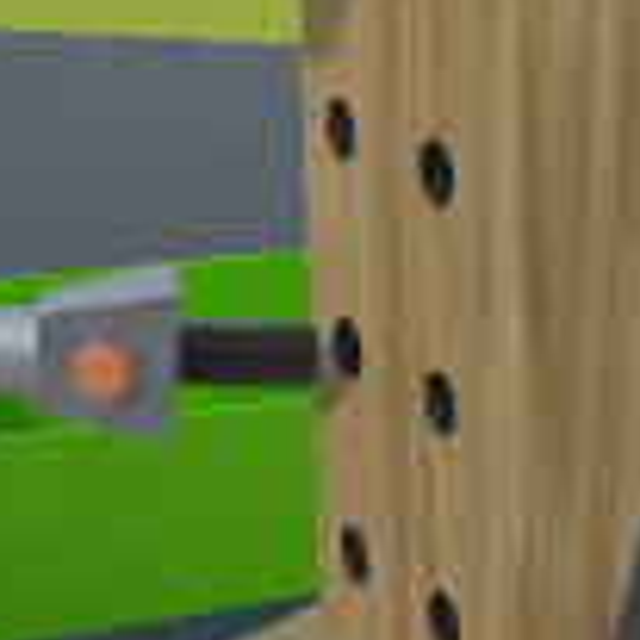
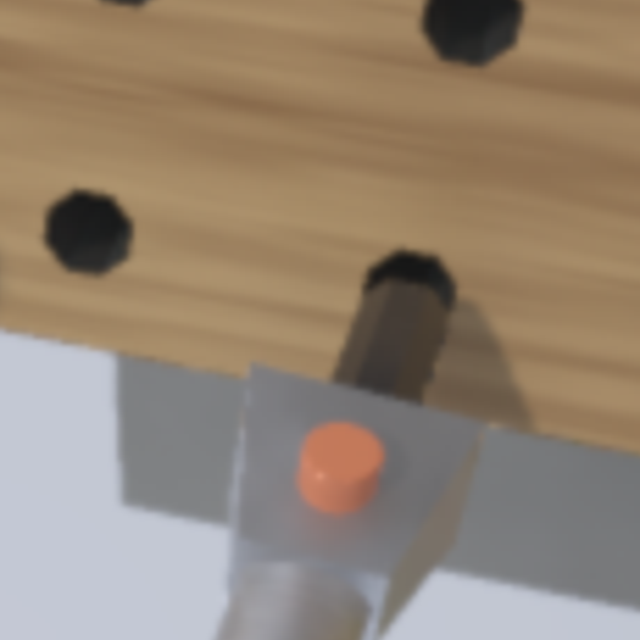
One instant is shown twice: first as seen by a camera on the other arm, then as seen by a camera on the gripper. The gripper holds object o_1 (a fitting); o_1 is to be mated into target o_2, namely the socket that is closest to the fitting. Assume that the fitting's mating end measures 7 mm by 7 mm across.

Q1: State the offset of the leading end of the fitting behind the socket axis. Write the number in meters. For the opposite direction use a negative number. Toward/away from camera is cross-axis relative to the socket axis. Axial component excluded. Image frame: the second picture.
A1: 0.000
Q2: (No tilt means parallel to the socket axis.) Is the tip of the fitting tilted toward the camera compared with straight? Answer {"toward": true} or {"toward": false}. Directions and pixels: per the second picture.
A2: {"toward": true}
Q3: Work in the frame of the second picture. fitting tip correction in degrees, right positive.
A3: -6.3
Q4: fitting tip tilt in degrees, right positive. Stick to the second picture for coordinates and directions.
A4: 6.3
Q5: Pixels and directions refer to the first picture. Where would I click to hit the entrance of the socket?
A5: (347, 347)
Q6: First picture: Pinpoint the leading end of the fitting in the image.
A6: (314, 354)
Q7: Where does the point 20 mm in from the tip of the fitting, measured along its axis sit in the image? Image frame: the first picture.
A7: (132, 352)
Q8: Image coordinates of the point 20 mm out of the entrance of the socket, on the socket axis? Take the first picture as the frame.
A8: (182, 379)
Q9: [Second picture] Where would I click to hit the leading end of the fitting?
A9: (404, 315)
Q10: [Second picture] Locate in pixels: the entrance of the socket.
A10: (408, 293)
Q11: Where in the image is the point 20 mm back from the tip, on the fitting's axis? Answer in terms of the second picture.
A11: (339, 496)
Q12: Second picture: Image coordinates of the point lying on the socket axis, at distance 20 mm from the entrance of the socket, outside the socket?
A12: (387, 405)
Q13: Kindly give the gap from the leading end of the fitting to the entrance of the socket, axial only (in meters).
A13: 0.004
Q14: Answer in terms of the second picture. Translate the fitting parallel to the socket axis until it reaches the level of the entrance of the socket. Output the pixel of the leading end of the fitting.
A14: (409, 293)
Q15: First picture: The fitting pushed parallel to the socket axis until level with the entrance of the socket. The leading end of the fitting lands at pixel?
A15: (348, 348)
